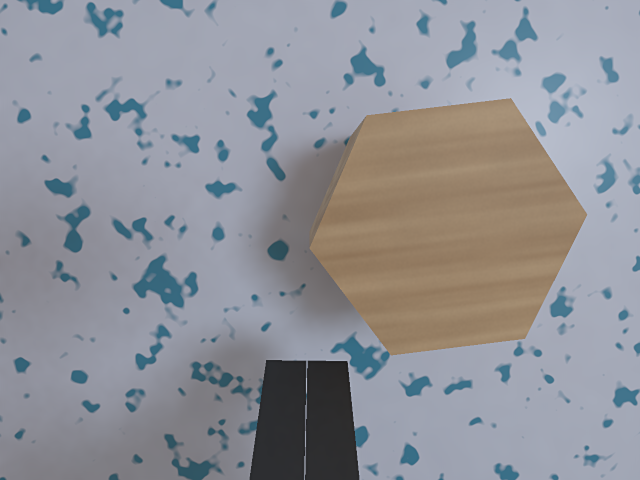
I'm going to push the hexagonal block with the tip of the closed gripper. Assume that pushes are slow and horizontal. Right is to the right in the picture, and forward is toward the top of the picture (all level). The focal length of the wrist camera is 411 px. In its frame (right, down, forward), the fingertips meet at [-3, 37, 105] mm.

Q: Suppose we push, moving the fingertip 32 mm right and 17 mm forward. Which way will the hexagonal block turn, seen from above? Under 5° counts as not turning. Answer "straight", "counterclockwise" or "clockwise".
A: counterclockwise
